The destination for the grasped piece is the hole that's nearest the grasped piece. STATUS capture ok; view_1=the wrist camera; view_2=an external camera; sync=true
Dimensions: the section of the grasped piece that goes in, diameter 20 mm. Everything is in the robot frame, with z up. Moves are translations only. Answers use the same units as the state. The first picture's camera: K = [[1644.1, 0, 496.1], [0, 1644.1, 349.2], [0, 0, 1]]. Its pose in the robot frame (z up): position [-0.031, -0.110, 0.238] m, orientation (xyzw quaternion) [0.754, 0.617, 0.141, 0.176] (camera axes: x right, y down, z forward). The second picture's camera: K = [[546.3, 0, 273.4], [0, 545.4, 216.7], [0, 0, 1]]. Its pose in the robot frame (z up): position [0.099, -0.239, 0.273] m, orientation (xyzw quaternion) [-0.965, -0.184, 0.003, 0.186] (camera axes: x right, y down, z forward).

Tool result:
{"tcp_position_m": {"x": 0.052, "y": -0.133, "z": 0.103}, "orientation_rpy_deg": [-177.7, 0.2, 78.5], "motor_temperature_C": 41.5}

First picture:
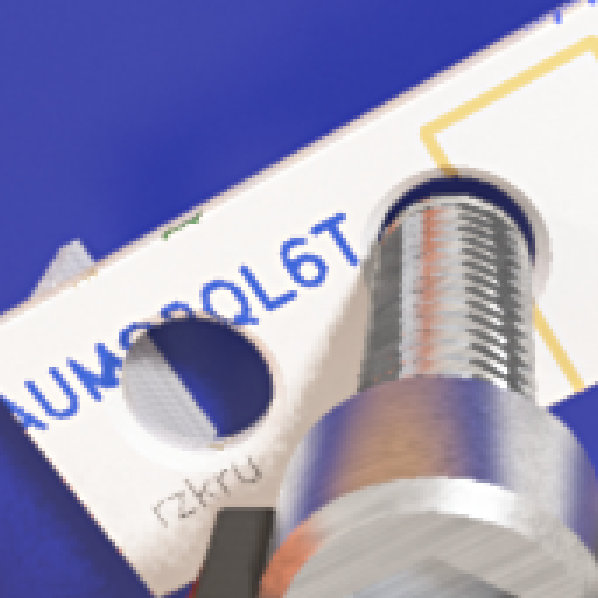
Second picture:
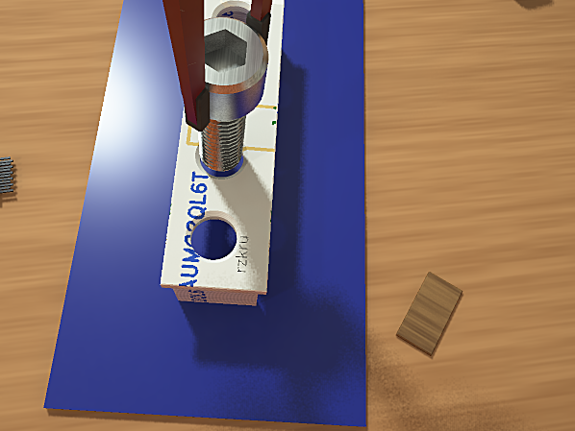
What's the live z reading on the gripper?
0.103
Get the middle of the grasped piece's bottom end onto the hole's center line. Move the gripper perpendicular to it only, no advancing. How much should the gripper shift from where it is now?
{"x": 0.000, "y": 0.000, "z": 0.000}
